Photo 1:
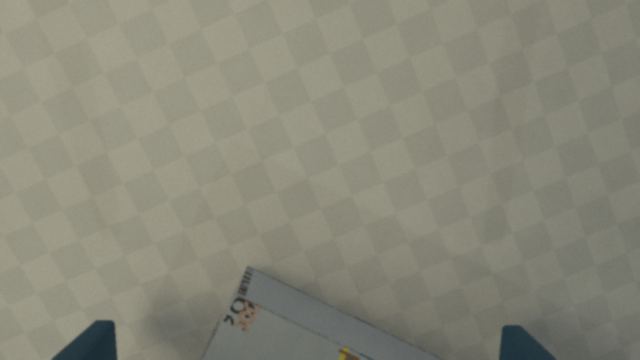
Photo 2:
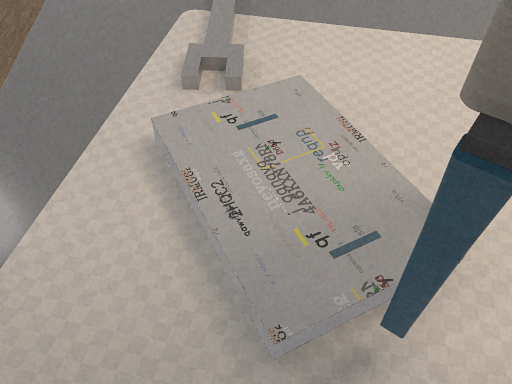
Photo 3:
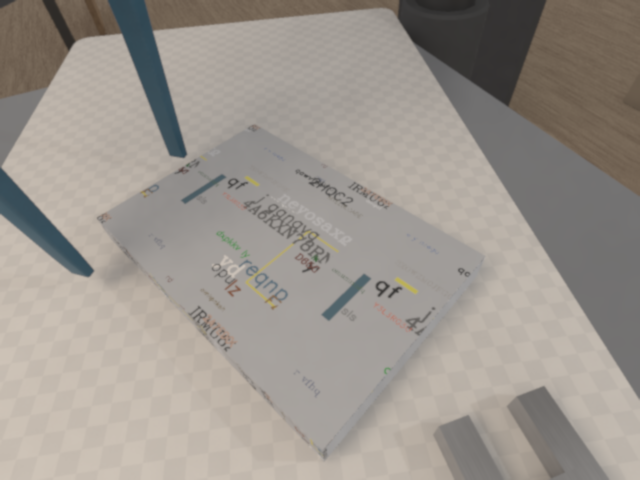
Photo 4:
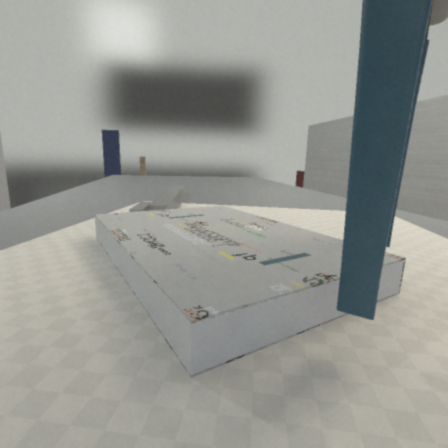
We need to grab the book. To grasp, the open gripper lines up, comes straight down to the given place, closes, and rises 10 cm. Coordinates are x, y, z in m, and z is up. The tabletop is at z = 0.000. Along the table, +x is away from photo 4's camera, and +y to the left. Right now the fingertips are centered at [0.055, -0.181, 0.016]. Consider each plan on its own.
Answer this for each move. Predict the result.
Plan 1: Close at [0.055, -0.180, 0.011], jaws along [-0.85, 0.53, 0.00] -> It slips out as the fingers close.
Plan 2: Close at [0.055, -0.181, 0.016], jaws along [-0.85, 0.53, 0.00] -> It slips out as the fingers close.
